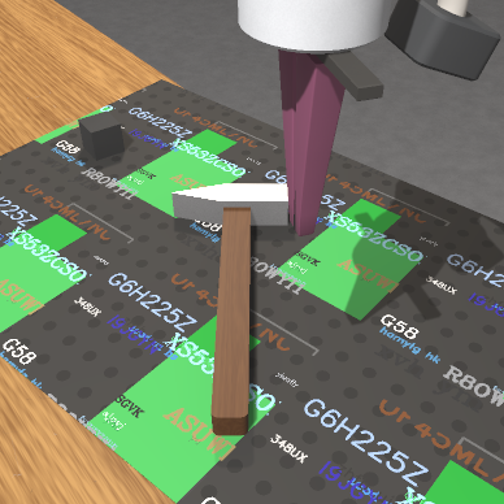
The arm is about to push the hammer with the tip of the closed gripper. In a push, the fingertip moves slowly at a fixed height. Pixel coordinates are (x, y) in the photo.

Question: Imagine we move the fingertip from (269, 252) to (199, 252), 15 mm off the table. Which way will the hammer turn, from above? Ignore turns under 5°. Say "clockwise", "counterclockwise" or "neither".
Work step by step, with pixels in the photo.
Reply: In the photo, it goes mostly left.
The center of mass is at (240, 215).
The push's line passes below the center of mass.
Pushing left, below the center of mass, turns it clockwise.
Answer: clockwise
